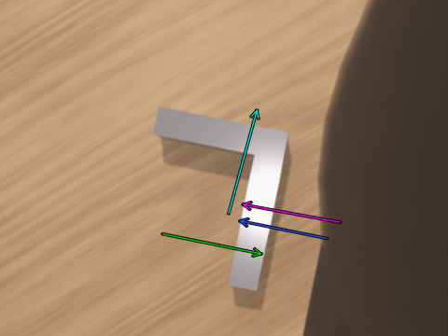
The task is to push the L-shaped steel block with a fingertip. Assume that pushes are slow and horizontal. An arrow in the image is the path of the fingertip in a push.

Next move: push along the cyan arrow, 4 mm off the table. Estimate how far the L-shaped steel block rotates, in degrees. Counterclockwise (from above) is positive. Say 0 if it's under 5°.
0
